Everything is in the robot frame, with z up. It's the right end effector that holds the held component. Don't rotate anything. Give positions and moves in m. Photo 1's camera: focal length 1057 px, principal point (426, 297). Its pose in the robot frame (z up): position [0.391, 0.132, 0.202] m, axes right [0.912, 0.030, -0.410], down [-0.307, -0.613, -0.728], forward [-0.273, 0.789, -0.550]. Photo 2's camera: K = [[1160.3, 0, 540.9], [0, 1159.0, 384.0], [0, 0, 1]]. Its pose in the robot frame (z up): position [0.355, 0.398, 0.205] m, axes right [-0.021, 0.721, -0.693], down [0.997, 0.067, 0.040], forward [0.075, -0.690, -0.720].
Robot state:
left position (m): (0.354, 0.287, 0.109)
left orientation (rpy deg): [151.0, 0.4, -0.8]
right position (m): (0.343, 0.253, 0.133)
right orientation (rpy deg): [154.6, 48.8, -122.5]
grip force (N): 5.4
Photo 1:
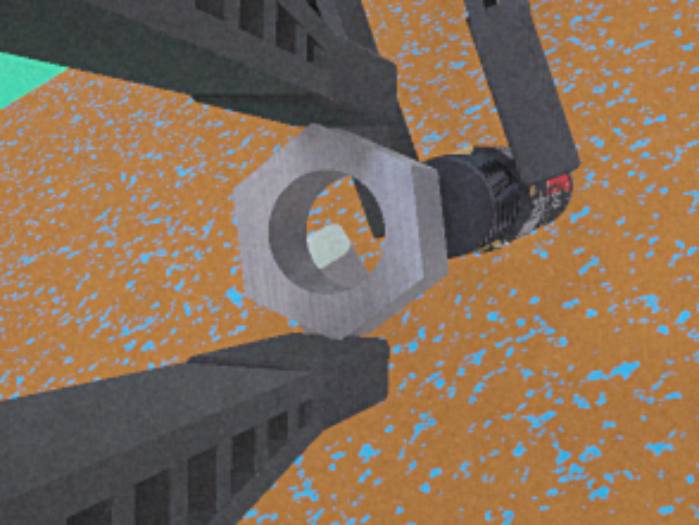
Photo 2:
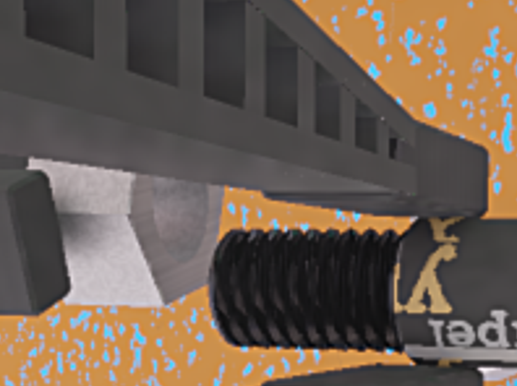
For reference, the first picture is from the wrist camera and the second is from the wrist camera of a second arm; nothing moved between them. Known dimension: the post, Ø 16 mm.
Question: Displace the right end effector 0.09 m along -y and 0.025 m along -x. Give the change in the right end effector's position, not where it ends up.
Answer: (-0.025, -0.090, 0.000)
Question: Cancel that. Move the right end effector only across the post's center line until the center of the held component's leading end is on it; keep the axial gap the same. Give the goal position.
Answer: (0.355, 0.253, 0.132)
